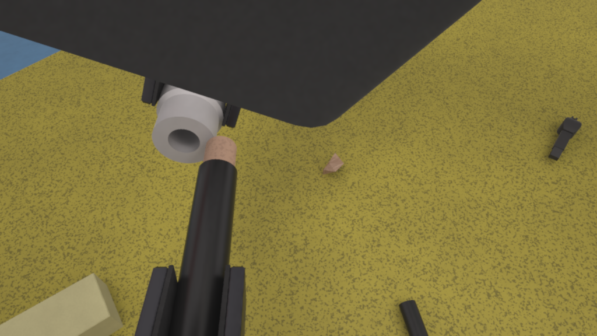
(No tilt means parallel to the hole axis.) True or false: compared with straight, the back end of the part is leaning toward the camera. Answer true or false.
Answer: false

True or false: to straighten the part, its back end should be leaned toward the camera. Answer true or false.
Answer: true

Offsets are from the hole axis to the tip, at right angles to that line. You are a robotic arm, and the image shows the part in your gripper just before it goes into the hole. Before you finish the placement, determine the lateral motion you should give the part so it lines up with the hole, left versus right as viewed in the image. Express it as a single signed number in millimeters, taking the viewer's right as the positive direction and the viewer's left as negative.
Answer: -12.2 mm
